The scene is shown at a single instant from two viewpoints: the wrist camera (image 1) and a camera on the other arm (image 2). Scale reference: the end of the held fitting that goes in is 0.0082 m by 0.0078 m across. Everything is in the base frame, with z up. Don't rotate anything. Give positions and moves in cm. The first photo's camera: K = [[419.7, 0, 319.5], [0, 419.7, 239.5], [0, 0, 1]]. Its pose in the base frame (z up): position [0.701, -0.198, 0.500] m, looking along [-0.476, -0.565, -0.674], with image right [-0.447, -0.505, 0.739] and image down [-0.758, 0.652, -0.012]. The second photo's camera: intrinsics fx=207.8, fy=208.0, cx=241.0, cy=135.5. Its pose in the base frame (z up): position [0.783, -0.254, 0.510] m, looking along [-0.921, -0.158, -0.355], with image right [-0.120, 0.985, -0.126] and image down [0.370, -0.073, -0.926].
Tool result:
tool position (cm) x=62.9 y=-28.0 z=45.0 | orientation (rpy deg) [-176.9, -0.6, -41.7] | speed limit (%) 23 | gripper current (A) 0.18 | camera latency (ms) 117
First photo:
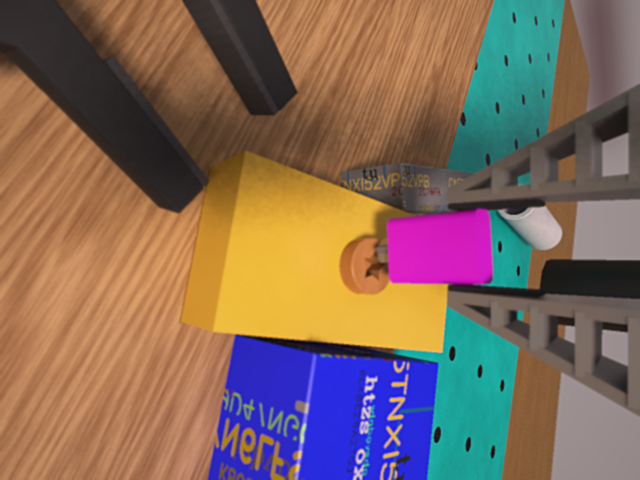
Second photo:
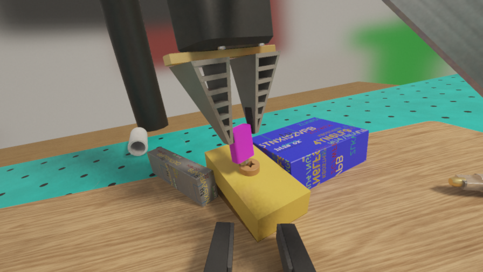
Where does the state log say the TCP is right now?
x=62.9 y=-28.0 z=45.0
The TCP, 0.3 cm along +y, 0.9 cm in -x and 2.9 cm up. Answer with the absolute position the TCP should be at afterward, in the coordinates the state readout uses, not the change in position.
x=62.0 y=-27.7 z=47.9
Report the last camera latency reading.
117 ms
